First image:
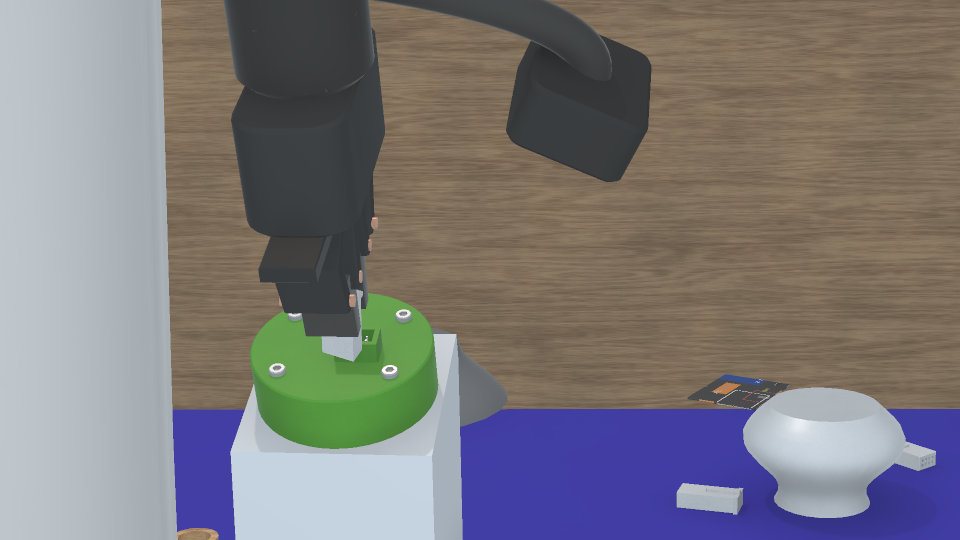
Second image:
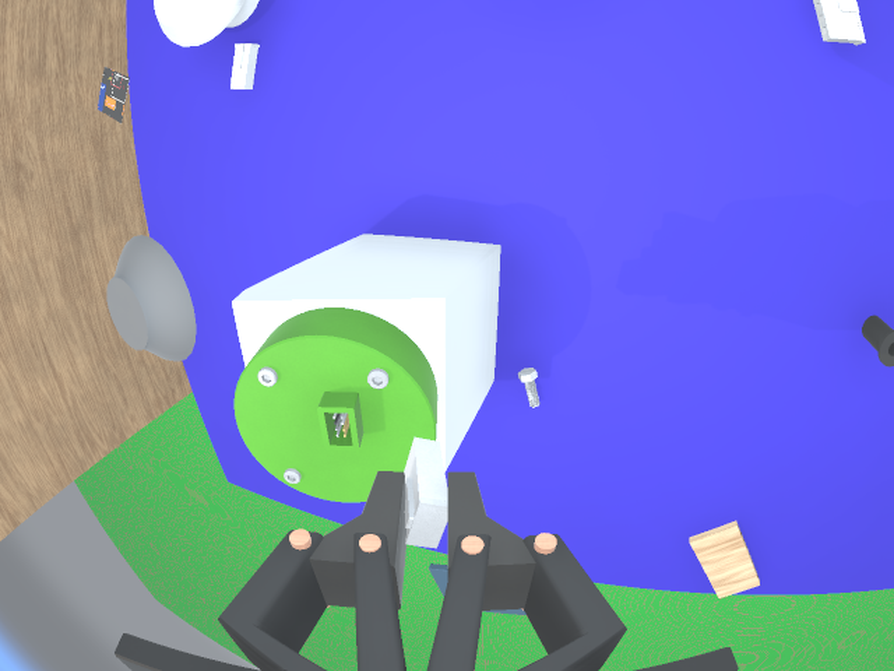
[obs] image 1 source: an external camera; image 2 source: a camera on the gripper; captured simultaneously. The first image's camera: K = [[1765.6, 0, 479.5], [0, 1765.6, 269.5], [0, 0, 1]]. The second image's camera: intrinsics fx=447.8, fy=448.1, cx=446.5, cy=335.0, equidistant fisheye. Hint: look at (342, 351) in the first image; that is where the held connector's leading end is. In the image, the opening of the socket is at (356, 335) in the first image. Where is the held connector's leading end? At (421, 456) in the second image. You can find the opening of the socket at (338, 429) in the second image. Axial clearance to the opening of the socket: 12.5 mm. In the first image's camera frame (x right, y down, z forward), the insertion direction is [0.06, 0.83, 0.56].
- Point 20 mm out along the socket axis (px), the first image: (351, 293)
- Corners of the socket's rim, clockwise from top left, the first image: (341, 329), (374, 329), (371, 341), (338, 340)
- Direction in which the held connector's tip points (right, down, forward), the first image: [-0.03, 0.76, 0.65]
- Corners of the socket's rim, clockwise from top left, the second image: (323, 412), (348, 413), (352, 446), (329, 445)
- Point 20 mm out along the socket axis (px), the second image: (325, 471)
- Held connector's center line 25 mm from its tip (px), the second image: (427, 514)
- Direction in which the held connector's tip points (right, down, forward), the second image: [-0.11, -0.34, 0.93]
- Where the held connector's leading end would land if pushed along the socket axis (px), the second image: (423, 430)
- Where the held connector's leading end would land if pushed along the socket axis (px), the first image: (345, 377)
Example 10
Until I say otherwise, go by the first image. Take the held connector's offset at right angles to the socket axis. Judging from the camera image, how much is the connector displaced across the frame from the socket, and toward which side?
6.2 mm toward the left
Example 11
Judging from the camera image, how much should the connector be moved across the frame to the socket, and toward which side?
6.2 mm toward the right
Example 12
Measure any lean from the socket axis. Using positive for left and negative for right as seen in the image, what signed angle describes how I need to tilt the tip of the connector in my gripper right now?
-4°
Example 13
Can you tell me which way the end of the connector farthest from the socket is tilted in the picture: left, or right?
Right
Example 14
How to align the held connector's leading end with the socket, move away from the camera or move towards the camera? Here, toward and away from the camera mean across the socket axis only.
Away
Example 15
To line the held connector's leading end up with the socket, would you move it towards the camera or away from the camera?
Away
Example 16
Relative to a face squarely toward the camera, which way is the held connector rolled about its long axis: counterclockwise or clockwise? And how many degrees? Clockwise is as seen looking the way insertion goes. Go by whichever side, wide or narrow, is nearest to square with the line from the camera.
Clockwise, 27°
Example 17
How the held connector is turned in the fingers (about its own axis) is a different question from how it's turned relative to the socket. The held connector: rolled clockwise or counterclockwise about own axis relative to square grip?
Clockwise
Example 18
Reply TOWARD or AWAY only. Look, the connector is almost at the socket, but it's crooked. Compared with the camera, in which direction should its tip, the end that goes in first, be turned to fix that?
TOWARD
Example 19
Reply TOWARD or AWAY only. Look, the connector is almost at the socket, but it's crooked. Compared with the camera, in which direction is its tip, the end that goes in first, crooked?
AWAY
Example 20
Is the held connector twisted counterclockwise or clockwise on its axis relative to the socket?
Clockwise
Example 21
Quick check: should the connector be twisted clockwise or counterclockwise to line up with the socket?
counterclockwise
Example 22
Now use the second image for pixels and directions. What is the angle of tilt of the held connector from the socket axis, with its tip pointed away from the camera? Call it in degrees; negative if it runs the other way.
7
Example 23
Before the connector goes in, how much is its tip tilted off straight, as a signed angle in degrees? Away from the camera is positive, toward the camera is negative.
+7°
